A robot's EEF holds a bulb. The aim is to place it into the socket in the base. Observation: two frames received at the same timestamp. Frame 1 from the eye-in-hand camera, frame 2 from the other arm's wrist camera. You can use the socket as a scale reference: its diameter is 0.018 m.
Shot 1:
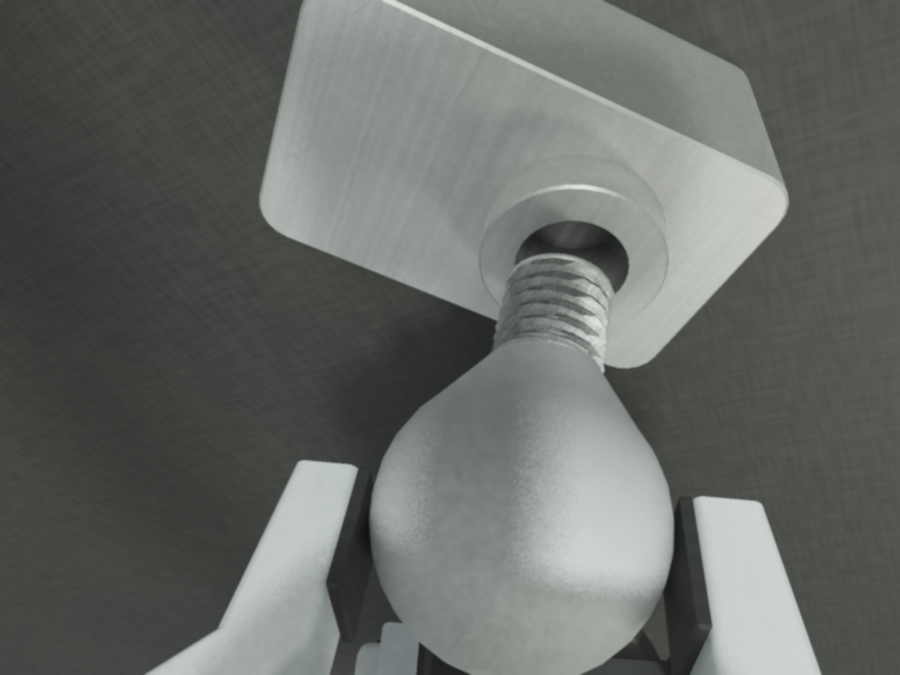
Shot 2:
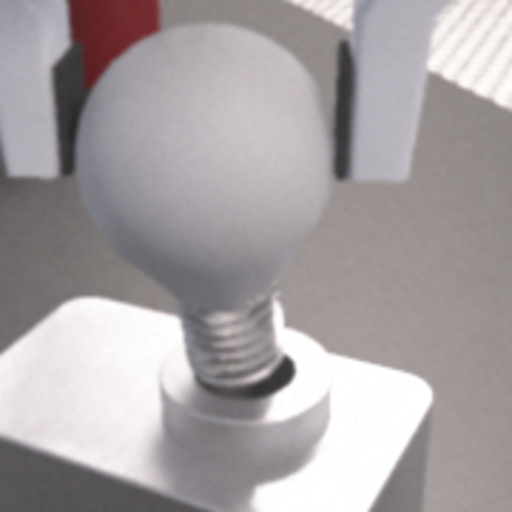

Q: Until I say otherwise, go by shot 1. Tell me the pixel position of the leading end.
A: (559, 287)
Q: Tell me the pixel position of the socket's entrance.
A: (571, 267)
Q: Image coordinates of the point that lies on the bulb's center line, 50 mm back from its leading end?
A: (502, 609)
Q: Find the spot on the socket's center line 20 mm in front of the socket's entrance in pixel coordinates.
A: (566, 356)
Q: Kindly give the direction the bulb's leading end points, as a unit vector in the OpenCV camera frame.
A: [0.22, -0.79, 0.57]
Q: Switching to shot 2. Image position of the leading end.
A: (235, 354)
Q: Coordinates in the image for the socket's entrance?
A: (245, 369)
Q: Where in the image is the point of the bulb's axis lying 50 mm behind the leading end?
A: (194, 87)
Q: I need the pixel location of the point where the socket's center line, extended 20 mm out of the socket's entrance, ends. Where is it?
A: (242, 266)
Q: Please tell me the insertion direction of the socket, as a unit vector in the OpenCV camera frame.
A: [0.07, 0.86, 0.51]
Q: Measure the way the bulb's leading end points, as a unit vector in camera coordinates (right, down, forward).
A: [0.17, 0.76, 0.63]
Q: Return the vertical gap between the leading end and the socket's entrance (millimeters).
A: 3.8 mm
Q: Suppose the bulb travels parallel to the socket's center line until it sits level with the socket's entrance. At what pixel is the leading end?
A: (235, 372)
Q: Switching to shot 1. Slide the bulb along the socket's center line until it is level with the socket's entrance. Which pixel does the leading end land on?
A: (560, 272)
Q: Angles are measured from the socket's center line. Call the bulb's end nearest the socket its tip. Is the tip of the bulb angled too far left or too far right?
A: Too far right
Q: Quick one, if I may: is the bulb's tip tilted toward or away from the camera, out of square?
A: Toward
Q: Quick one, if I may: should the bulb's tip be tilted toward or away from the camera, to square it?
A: Away
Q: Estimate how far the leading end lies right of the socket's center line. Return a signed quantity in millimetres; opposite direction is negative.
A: -1.6
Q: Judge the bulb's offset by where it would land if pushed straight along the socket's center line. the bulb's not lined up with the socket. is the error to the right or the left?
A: to the left
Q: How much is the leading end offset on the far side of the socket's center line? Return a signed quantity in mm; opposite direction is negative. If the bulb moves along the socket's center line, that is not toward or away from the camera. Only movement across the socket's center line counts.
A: +1.1
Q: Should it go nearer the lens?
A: Yes
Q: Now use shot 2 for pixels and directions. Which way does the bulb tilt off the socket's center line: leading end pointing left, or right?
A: Right
